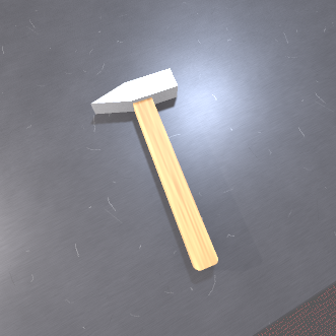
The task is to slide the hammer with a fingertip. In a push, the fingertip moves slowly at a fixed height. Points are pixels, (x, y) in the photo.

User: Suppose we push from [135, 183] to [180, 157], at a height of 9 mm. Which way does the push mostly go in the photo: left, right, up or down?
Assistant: right

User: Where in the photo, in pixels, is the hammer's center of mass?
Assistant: [144, 101]

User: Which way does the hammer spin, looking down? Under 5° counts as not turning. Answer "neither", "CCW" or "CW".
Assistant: CCW
